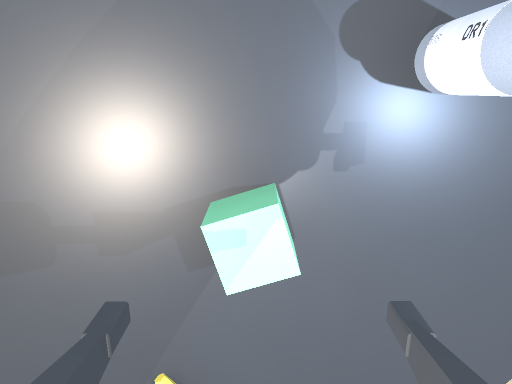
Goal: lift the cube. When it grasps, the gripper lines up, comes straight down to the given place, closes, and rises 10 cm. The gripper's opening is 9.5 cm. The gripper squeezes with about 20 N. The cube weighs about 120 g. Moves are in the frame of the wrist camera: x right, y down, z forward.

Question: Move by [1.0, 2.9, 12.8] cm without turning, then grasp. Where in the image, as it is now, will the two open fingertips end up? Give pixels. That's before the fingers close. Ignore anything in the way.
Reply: [205, 292] and [336, 292]

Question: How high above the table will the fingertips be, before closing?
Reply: 3.1 cm

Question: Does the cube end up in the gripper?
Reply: No.

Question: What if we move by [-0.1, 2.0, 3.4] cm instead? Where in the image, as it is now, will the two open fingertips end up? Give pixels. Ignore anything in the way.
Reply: [153, 330] and [357, 330]

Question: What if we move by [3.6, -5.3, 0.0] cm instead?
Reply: [226, 169] and [483, 168]
